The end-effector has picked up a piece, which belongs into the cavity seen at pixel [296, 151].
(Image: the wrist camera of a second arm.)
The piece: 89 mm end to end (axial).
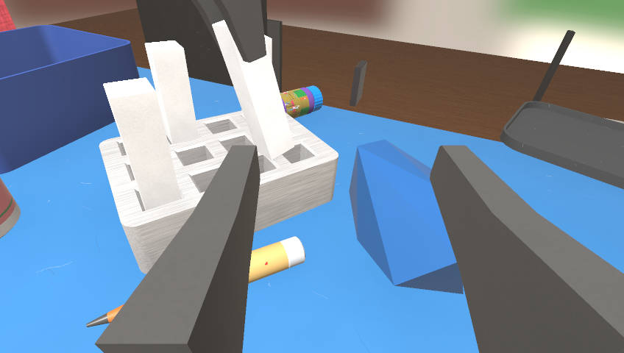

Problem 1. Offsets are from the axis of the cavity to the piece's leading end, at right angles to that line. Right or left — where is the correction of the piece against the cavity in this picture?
Right

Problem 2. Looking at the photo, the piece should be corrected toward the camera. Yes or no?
No

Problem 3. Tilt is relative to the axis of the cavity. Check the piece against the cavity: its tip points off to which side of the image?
Right

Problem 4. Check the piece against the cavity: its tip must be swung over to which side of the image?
Left
